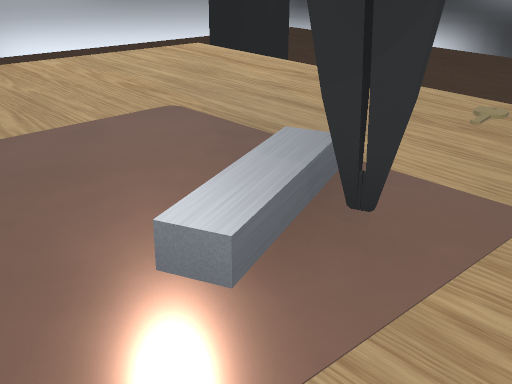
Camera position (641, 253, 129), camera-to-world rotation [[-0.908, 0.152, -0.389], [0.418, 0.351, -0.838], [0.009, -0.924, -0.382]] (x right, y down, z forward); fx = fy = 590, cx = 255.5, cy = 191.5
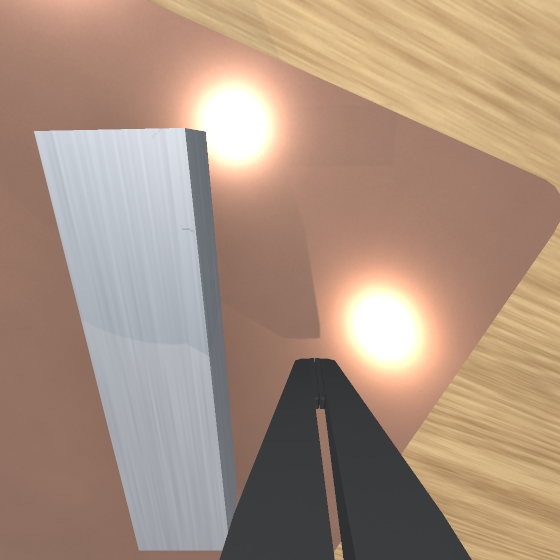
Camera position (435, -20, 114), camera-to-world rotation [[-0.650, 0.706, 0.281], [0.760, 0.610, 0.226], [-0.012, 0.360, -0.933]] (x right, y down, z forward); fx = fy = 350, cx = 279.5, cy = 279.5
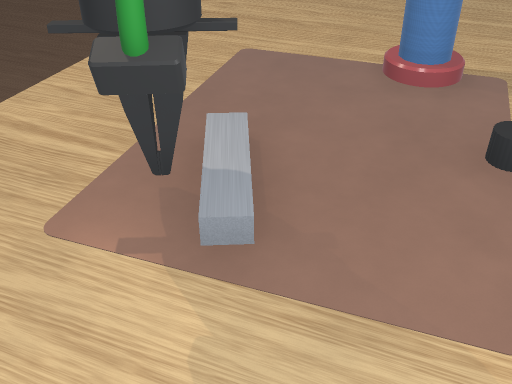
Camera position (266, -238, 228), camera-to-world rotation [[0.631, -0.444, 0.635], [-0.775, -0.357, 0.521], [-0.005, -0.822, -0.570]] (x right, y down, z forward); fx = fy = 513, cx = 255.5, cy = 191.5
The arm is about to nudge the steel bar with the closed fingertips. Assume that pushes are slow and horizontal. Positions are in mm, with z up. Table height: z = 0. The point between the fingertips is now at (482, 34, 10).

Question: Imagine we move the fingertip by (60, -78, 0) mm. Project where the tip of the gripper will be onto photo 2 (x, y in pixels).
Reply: (32, 347)

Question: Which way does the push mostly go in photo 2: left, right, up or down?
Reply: left

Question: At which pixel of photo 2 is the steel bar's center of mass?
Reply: (167, 369)

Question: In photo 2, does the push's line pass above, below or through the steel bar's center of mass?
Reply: Above it

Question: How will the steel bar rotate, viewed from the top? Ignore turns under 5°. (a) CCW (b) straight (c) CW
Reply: a

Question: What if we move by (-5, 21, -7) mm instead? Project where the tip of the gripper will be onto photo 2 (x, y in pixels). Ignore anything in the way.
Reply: (363, 374)

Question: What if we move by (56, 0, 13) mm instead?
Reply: (212, 481)

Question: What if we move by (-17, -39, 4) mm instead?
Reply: (257, 264)
